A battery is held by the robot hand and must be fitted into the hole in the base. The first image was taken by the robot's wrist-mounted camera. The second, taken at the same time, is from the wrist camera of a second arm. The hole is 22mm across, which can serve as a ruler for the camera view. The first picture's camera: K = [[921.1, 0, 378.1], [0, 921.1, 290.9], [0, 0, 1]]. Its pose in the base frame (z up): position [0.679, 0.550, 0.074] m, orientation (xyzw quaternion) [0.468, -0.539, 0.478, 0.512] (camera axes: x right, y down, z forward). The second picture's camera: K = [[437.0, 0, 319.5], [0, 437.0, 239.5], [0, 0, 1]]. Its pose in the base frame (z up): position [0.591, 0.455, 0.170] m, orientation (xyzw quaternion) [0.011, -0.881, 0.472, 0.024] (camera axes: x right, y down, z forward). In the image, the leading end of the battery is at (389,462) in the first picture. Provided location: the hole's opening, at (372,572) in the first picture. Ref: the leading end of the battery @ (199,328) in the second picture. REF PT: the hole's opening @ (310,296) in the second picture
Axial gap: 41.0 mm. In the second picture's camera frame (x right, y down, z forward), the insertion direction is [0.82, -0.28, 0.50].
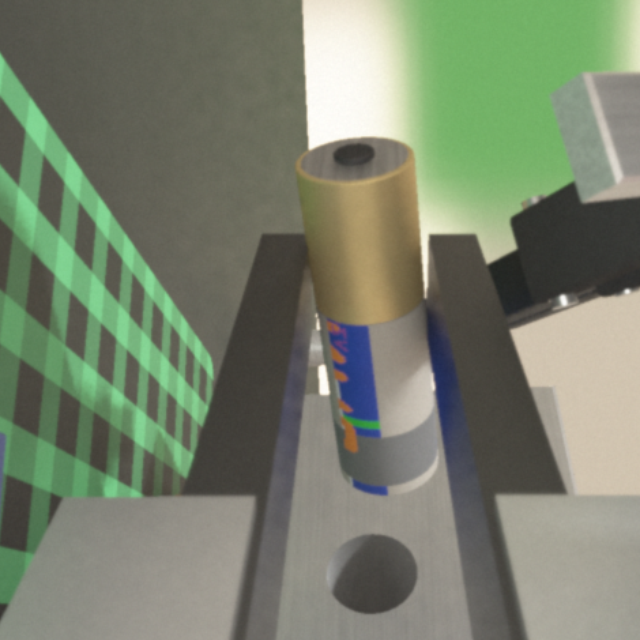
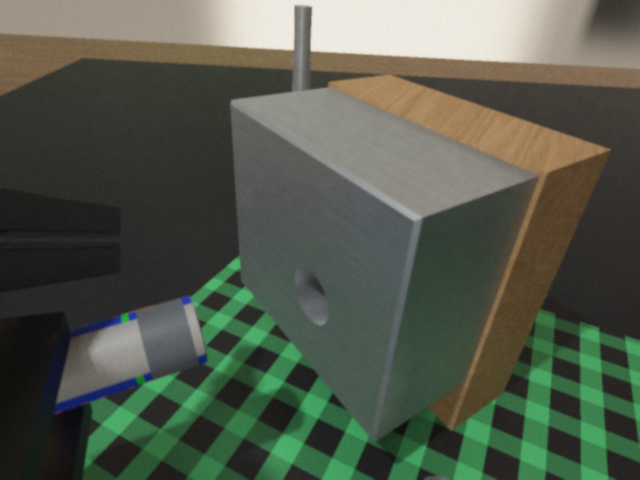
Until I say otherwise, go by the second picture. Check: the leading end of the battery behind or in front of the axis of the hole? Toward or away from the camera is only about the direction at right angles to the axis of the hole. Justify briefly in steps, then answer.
The second picture: leading end at (199,328), hole at (310,296)
The first picture: leading end at (389,462), hole at (372,572)
Let g be the gap along the axis, d the offset away from the second picture's camera, and s the offset downward in the second picture
s ≈ -4.0 mm
In the second picture it looks 35.2 mm out along the axis: 0.9 g + 0.44 d + 0.01 s = 35.2
In the first picture it looks 5.4 mm across the axis (right is positive): -0.68 d - 0.74 s = 5.4
Solving: g = 40.9 mm, d = -3.6 mm
Answer: in front

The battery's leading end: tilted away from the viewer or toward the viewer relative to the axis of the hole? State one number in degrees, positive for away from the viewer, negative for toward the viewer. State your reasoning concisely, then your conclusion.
If it were straight, the battery would be seen about 78° from end-on
It's seen about 87° from end-on
Its rear end leans 87 - 78 = 9° away from the viewer, so its leading end points toward the viewer
Answer: -9

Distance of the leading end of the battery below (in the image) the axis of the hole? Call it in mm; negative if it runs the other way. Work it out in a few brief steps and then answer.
Leading end at (199,328), hole at (310,296)
Gap along the axis ≈ 41.0 mm
Pushed straight in, it lands at (310,284)
Its miss has a component of 11.2 px toward the top of the picture
Scale that way ≈ 2.82 px/mm
Offset = 11.2 / 2.82 = 4.0 mm
Answer: -4.0

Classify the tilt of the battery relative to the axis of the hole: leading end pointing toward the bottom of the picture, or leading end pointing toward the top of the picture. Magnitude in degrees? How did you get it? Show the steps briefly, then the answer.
Leading end at (199,328)
30 mm back along its center line: (92,361)
If it were straight, that would be at (93,369)
The difference has a component of 8.6 px toward the top of the picture
At about 3.62 px/mm, that's 8.6 / 3.62 = 2.4 mm
Its rear end leans asin(2.4 / 30) = 5° that way, so its leading end points toward the bottom of the picture
Answer: down, 5°

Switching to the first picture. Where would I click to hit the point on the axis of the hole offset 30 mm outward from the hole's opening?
(366,495)

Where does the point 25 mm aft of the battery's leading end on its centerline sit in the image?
(378,367)

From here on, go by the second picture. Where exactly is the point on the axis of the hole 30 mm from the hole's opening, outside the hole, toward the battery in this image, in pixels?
(233,327)

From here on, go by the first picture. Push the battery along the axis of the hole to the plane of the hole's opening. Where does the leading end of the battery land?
(394,570)

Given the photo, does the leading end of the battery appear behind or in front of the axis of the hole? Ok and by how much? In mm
behind, 0.1 mm
